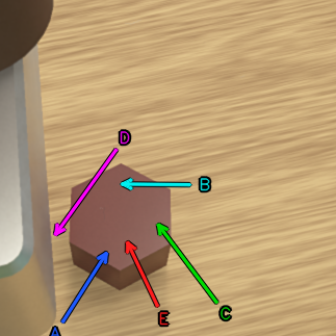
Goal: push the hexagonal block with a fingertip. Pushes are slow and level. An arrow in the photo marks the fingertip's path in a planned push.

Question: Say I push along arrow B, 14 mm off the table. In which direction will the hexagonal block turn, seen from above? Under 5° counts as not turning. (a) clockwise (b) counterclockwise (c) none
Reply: b
